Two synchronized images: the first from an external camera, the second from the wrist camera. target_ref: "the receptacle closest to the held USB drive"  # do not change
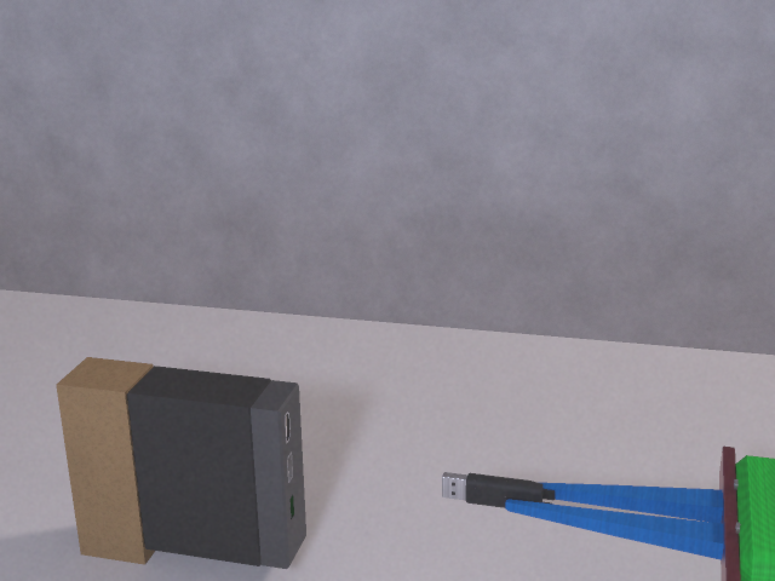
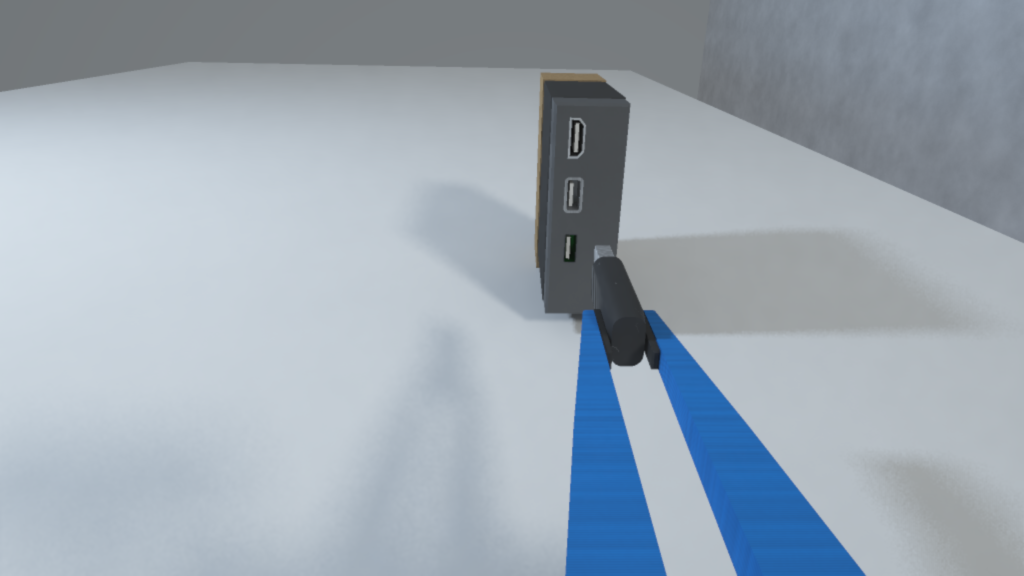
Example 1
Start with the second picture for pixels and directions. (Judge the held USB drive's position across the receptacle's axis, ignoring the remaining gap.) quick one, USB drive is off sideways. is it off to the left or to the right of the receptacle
to the right
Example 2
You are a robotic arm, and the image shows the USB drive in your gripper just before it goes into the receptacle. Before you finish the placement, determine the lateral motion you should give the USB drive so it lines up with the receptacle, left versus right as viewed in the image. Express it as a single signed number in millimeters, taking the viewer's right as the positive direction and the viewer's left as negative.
-1.7 mm
